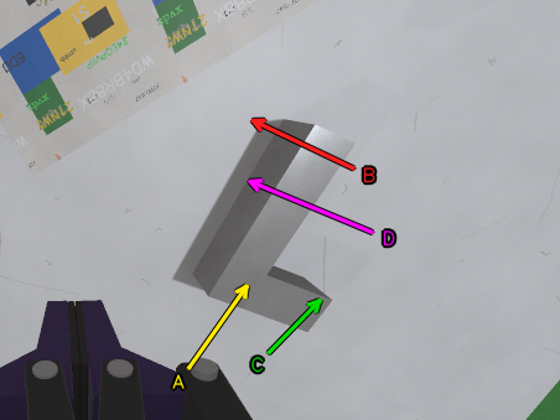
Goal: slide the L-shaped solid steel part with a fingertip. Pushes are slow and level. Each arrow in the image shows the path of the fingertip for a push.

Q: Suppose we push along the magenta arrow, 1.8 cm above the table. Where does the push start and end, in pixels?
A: From (371, 232) to (250, 181)

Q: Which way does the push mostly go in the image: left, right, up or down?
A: left

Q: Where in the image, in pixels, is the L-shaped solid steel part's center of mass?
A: (266, 241)

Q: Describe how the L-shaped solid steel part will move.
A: It slides, and turns counterclockwise by about 40° (seen from above).
